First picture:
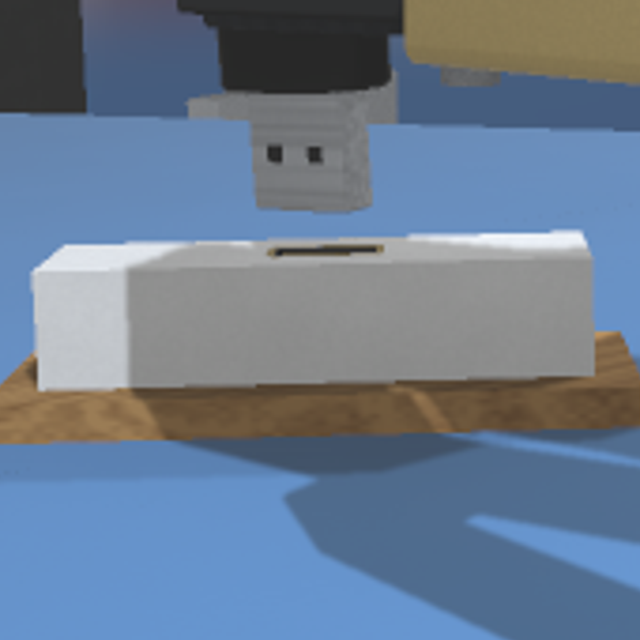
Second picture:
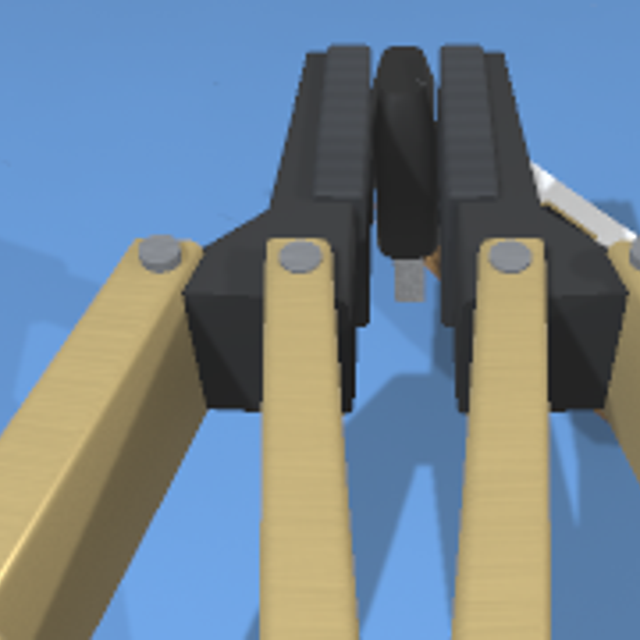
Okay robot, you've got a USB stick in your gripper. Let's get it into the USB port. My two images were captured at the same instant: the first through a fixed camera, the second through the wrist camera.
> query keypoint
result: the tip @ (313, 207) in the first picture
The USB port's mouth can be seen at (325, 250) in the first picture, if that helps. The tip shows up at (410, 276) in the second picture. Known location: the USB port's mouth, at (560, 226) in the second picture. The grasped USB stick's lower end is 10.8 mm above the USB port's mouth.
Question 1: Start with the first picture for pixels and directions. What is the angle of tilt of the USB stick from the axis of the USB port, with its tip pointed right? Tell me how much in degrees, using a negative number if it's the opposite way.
2
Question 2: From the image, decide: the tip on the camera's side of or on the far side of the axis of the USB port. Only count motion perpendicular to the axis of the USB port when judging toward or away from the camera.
camera's side
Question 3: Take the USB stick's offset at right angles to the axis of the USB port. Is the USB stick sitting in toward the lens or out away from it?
in
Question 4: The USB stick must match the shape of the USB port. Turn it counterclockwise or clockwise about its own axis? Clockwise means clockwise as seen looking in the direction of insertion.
counterclockwise
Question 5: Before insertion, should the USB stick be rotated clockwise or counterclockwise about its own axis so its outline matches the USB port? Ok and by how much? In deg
37° counterclockwise
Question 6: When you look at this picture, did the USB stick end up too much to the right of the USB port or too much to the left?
left
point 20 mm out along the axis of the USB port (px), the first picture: (319, 86)
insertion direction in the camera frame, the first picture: [0.03, 0.99, 0.12]
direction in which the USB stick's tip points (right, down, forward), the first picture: [0.06, 0.99, 0.12]
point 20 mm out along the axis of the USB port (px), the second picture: (568, 142)
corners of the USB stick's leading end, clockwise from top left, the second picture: (396, 251), (423, 251), (425, 302), (395, 303)
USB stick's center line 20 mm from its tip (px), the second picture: (406, 181)
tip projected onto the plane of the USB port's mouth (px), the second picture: (410, 320)
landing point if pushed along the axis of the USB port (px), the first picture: (317, 313)
